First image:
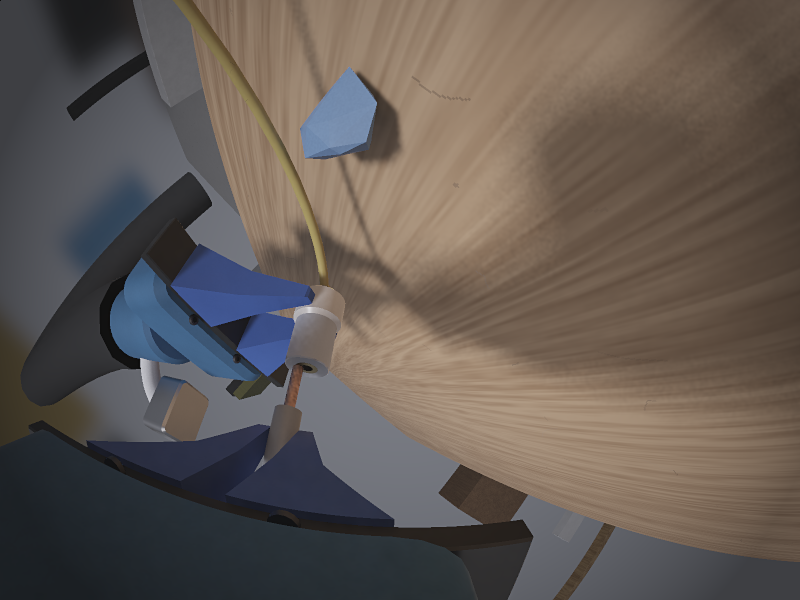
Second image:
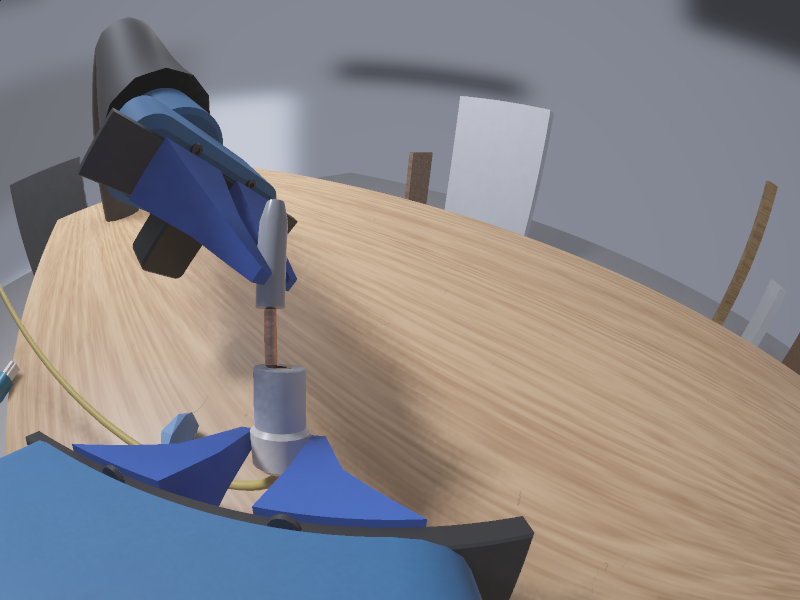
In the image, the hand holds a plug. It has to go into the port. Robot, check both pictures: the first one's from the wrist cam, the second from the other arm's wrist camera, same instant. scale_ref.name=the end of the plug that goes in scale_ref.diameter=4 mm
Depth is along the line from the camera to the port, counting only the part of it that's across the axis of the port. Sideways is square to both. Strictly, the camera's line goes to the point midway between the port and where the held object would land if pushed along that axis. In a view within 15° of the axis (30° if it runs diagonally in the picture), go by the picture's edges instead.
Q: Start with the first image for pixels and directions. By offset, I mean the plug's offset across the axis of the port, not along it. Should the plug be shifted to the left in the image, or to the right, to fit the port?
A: It should be shifted to the right.
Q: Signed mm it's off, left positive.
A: 3 mm
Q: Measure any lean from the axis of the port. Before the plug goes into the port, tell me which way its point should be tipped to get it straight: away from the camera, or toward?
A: Toward
